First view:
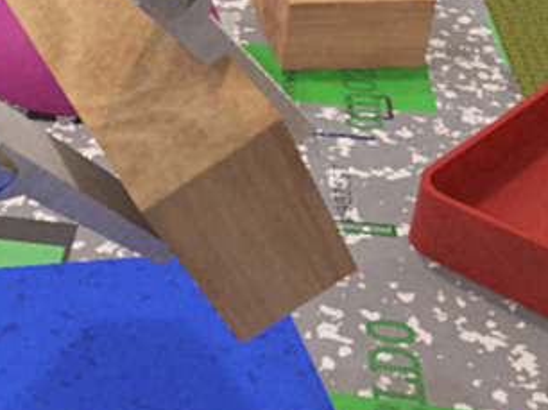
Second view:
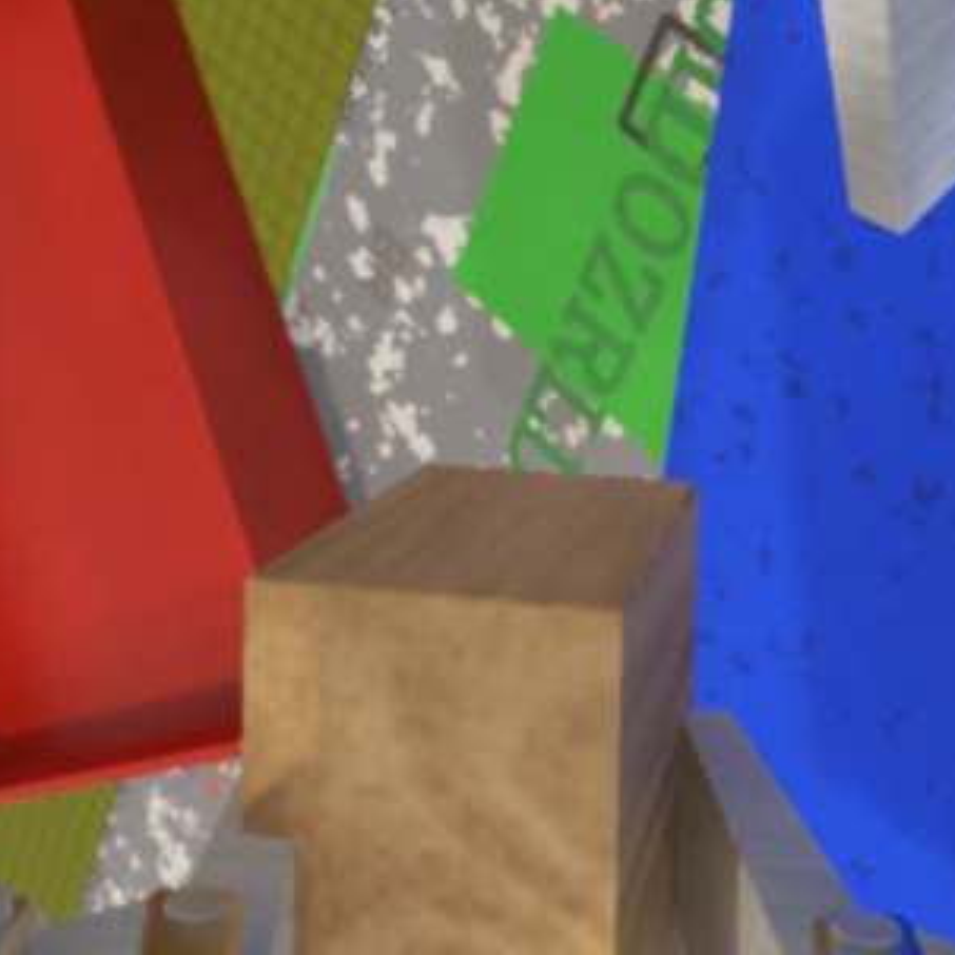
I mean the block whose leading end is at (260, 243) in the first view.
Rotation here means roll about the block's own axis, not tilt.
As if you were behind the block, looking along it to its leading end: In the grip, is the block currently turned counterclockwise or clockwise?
counterclockwise
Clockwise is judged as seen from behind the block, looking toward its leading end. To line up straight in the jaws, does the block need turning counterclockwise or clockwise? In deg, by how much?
14° clockwise
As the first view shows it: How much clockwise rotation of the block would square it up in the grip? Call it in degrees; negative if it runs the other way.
-14
